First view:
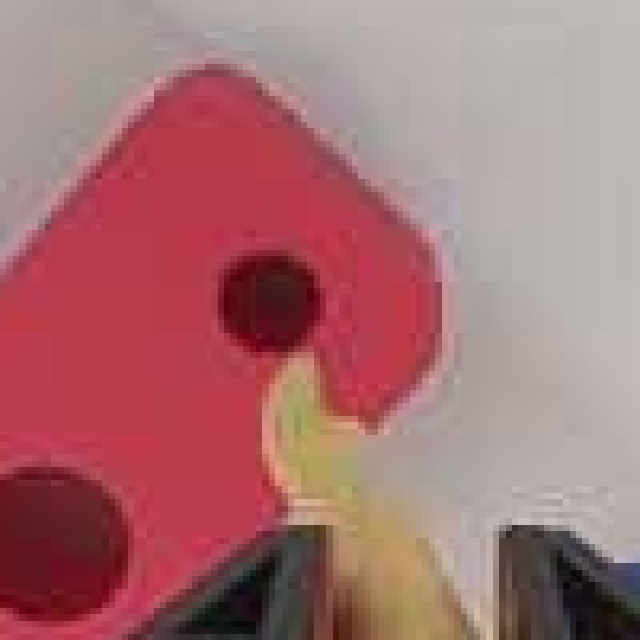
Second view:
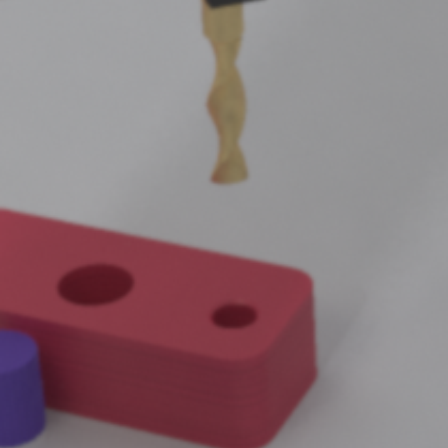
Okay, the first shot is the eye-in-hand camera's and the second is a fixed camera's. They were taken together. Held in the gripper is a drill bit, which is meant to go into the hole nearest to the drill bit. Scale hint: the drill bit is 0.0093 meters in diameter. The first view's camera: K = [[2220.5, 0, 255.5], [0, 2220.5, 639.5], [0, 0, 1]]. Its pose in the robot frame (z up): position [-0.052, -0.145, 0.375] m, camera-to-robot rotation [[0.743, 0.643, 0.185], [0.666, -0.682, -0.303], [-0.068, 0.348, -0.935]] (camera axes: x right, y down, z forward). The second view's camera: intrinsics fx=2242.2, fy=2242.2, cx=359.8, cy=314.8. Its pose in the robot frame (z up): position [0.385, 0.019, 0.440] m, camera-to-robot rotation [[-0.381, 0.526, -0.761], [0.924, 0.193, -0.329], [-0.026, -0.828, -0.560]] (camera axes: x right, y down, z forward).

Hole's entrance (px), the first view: (269, 304)
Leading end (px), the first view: (296, 400)
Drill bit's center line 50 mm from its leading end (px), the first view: (379, 583)
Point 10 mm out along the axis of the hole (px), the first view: (263, 323)
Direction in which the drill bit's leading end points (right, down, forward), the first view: [-0.11, -0.37, 0.92]
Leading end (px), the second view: (229, 178)
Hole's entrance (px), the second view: (234, 314)
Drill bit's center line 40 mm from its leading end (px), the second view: (223, 42)
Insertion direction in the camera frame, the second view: [0.03, 0.83, 0.56]
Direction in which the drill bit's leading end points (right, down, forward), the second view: [-0.01, 0.72, 0.69]
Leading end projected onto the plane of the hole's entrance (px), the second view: (239, 325)
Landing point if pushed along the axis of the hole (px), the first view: (315, 307)
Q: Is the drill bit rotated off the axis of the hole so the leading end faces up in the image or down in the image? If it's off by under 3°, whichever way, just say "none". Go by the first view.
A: none
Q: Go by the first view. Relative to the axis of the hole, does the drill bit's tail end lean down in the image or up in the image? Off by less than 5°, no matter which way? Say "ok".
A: ok
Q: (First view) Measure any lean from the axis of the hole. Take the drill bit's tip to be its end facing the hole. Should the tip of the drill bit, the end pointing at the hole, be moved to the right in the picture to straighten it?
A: Yes
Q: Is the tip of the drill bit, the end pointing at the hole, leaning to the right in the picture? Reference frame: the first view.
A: No
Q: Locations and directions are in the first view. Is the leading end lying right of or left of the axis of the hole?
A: Right
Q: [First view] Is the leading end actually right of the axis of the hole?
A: Yes
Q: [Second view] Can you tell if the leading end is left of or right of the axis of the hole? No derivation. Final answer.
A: Right
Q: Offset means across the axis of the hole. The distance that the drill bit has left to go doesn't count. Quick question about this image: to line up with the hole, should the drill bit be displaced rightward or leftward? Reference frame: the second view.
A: It should be displaced leftward.
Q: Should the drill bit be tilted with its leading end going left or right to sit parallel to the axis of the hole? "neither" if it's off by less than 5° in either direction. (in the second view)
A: neither
